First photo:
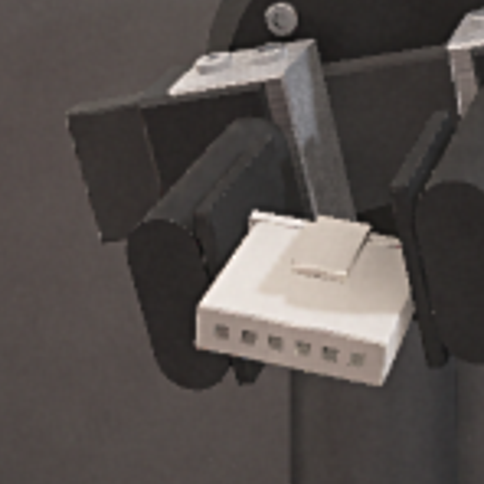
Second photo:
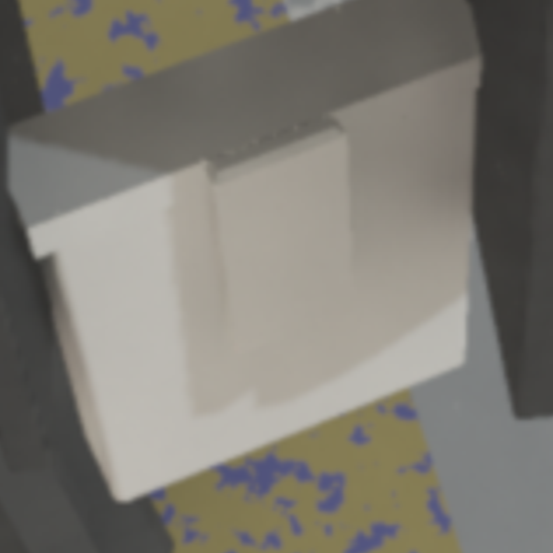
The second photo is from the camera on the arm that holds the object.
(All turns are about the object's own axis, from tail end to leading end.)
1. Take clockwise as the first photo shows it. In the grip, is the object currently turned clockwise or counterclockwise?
clockwise
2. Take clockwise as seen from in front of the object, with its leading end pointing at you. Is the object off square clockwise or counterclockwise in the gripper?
clockwise
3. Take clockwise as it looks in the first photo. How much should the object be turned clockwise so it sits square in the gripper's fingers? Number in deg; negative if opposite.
-19
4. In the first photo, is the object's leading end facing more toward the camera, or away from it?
toward
